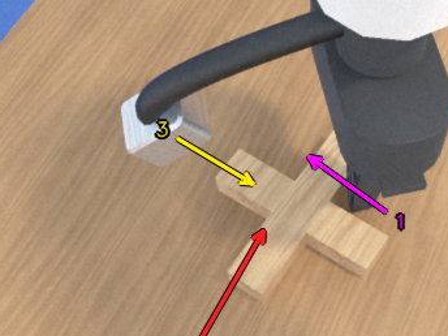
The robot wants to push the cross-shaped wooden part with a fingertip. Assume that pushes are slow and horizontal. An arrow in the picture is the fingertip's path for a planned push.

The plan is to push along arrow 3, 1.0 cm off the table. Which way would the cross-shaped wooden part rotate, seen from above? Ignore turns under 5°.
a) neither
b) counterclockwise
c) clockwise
a
